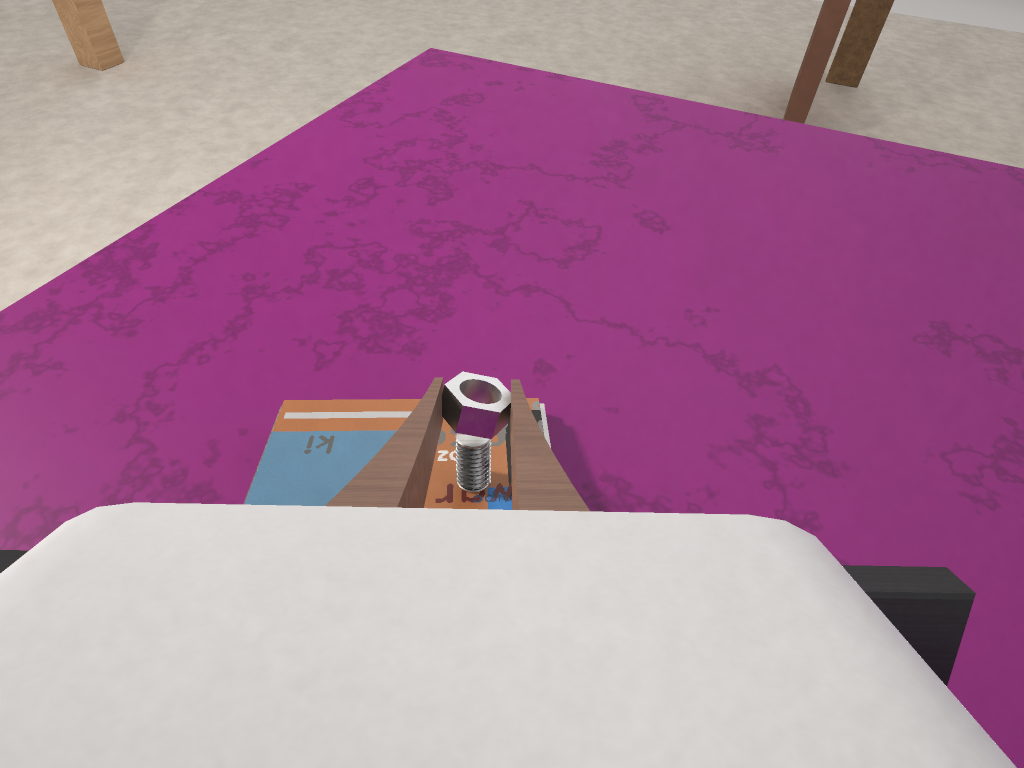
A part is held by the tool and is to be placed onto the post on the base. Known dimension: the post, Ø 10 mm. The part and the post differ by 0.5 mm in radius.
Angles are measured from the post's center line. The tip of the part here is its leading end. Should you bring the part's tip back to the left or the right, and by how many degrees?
The right, 14°
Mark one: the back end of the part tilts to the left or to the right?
right
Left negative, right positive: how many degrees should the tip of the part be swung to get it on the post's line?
14°
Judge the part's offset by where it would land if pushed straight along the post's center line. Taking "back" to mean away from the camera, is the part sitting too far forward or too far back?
too far forward
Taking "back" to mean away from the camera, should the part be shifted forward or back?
back
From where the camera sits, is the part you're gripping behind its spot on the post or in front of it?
In front
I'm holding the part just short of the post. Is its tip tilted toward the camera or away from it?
Toward the camera.
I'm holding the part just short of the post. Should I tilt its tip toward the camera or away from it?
Away from the camera.
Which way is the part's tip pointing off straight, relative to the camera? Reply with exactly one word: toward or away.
toward
